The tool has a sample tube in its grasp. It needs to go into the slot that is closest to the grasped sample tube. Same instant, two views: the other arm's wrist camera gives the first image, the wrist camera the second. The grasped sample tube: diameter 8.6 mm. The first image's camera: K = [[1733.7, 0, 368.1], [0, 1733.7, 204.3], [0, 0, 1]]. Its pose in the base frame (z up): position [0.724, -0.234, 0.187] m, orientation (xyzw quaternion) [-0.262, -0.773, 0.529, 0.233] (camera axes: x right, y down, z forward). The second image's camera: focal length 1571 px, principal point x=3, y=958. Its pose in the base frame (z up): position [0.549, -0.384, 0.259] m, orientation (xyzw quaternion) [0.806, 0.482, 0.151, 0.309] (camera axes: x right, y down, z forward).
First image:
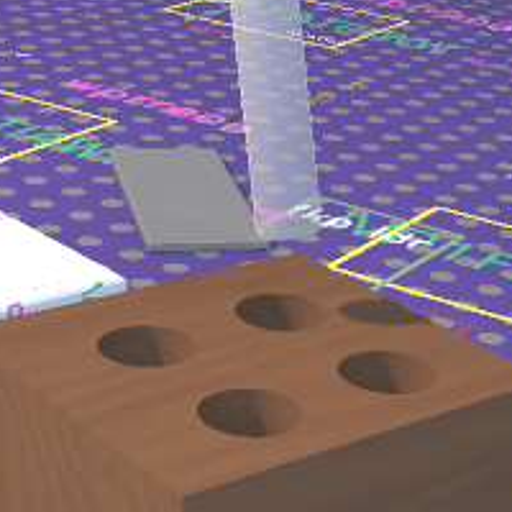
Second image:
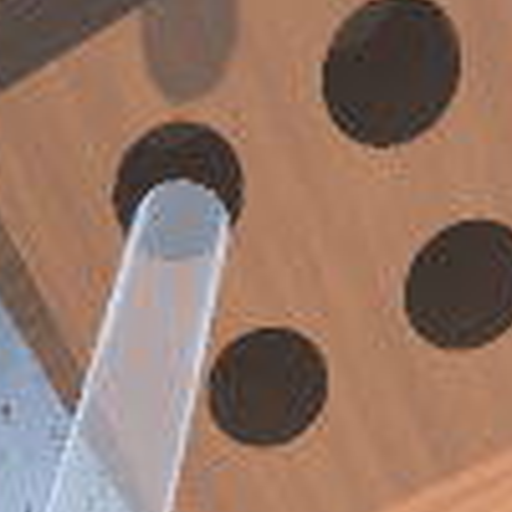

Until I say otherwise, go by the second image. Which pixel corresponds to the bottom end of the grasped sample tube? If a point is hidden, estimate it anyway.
x=182, y=224
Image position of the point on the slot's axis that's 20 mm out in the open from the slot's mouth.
x=185, y=255
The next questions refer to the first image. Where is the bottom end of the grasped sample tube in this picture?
x=289, y=232
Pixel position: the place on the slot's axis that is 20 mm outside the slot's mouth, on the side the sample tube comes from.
x=292, y=169
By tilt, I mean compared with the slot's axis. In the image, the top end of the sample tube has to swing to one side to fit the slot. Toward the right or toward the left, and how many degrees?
Toward the right, 10.0°
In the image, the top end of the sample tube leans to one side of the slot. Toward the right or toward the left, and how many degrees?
Toward the left, 10.0°
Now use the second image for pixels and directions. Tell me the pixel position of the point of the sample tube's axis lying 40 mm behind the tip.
x=122, y=461
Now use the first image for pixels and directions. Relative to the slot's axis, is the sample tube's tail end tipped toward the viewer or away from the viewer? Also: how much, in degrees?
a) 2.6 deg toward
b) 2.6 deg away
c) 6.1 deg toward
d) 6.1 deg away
d
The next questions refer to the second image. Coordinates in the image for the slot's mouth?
x=178, y=193
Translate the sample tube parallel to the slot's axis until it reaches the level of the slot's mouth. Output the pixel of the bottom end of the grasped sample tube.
x=178, y=190
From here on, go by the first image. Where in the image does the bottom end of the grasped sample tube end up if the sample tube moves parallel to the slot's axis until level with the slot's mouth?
x=283, y=312
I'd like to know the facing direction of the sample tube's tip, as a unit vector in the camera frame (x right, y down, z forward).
[0.09, 0.97, 0.24]
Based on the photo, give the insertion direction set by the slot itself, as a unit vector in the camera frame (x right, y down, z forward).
[-0.08, 0.94, 0.33]
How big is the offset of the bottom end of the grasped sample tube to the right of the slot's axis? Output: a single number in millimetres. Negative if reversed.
+0.2
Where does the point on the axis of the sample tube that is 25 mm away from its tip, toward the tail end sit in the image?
x=269, y=43
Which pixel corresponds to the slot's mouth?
x=282, y=312
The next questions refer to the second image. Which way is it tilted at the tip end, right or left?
right
